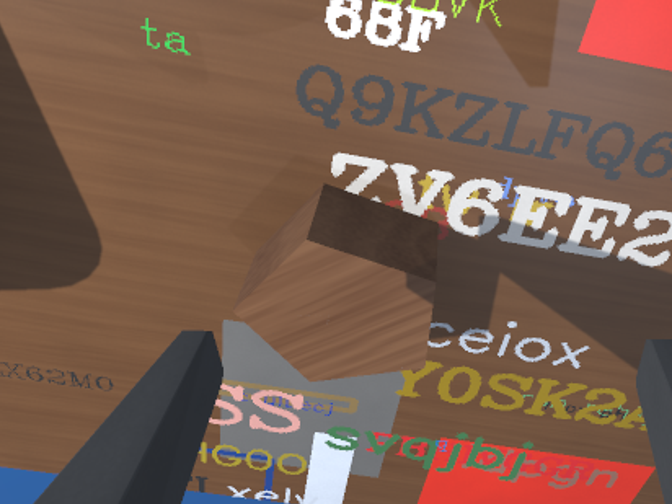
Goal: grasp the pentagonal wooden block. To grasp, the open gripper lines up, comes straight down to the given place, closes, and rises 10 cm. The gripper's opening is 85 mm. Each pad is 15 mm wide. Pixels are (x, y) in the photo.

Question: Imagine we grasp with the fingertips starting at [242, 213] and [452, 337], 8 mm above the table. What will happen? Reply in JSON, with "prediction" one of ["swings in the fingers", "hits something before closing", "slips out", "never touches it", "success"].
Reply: {"prediction": "success"}
